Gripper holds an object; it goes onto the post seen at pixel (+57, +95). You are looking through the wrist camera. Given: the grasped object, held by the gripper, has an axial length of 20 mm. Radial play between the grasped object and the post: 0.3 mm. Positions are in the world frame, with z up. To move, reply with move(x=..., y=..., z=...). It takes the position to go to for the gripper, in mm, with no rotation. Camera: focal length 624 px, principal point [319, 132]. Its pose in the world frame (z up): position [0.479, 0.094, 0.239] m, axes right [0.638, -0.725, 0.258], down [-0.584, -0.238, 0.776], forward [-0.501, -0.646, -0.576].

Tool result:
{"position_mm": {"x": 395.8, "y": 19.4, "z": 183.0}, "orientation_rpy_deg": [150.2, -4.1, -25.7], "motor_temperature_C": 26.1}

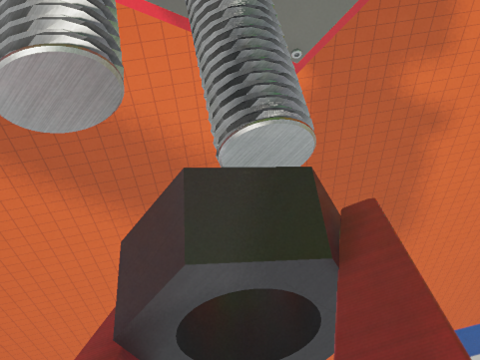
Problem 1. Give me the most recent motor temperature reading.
26.1 C
